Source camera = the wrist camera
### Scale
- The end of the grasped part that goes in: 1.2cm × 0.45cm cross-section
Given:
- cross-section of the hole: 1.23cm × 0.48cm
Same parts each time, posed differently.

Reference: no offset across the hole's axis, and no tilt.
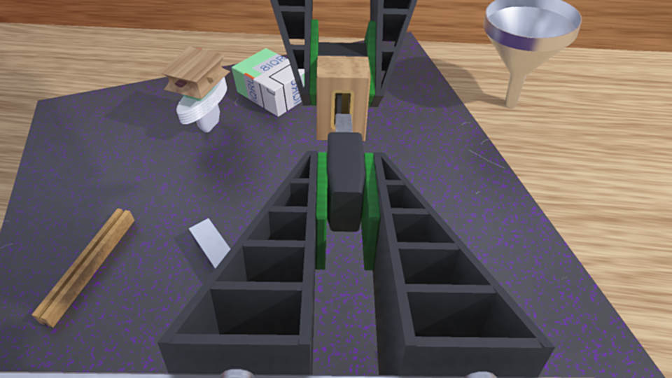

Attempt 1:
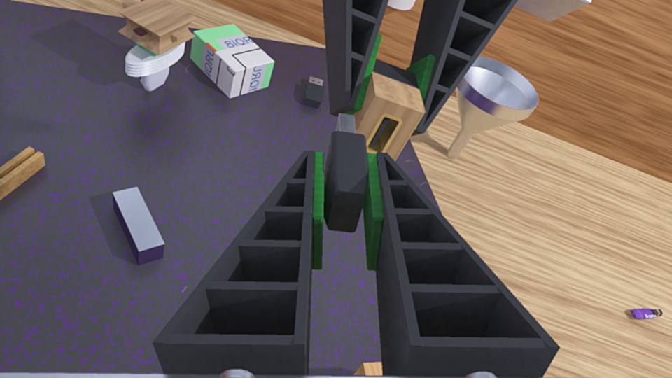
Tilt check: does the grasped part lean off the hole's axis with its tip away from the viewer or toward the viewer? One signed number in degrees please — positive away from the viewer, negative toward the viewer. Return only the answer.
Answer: 0

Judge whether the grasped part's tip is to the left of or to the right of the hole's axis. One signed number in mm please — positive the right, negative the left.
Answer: -11.4

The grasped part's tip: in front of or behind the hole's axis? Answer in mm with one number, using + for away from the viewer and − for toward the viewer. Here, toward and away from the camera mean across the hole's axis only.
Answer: -2.9

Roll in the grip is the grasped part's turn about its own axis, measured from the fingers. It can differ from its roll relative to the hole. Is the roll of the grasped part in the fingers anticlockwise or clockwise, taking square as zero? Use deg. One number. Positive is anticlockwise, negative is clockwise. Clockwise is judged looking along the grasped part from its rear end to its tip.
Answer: -8
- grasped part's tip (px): (343, 131)
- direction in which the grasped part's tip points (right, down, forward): [0.00, -0.64, 0.77]

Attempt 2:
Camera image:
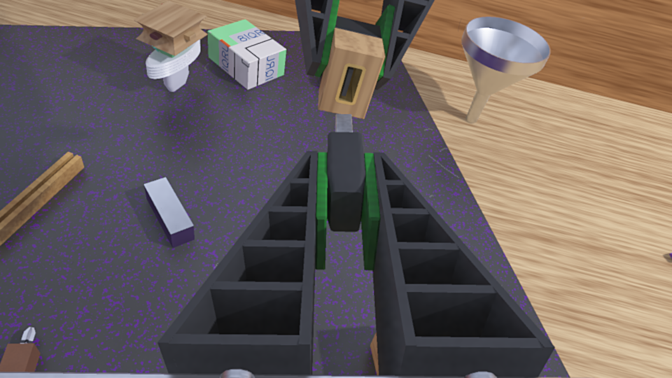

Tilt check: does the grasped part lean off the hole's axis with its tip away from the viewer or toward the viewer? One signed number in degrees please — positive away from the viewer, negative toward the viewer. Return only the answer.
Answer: 1

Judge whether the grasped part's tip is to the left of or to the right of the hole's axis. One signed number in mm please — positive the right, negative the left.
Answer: -2.7

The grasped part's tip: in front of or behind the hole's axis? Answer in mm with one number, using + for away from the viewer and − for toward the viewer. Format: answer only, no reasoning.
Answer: 3.7

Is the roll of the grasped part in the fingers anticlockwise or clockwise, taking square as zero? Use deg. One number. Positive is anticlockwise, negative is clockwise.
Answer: 0
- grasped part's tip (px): (342, 131)
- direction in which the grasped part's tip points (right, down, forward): [0.00, -0.64, 0.77]
